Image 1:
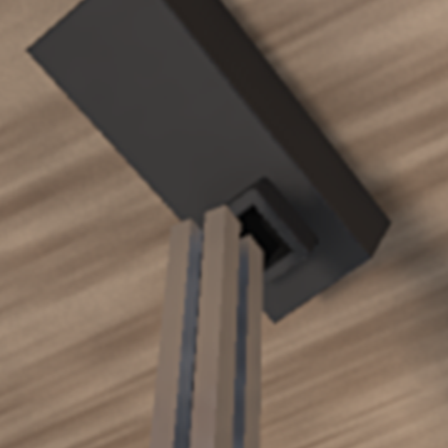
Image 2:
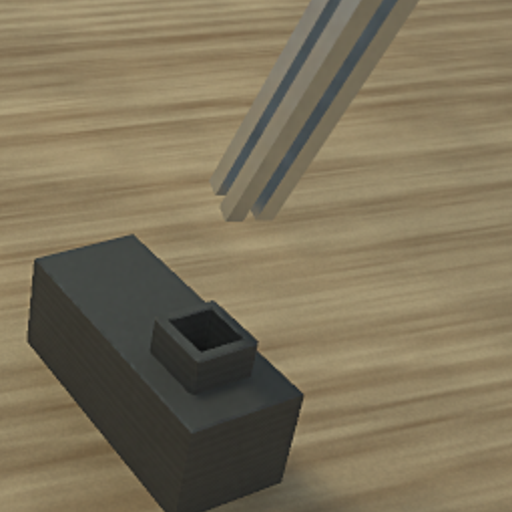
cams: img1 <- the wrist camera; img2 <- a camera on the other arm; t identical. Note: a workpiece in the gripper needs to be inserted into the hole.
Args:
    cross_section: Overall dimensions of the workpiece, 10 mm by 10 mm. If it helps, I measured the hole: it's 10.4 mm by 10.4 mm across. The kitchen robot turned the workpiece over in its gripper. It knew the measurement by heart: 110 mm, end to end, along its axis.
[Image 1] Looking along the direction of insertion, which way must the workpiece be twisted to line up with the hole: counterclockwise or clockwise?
counterclockwise

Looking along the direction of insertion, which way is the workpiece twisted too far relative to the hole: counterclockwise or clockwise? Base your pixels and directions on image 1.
clockwise

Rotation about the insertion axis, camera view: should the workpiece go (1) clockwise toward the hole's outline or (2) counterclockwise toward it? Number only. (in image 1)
2

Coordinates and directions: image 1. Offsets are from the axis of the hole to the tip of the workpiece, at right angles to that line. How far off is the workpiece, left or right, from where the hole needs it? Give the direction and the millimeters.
3.6 mm right

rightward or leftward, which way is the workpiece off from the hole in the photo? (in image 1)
rightward

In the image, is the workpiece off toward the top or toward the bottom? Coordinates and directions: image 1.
Top

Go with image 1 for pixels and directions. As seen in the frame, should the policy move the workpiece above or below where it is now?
Below

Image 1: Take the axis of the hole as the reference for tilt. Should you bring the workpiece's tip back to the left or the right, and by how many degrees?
The right, 10°

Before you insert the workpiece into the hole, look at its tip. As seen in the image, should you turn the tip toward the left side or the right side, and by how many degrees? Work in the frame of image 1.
The right side, 10 degrees

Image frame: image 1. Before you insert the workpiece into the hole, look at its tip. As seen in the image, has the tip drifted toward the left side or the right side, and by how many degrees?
The left side, 10 degrees

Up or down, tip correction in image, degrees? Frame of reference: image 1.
Down 19°
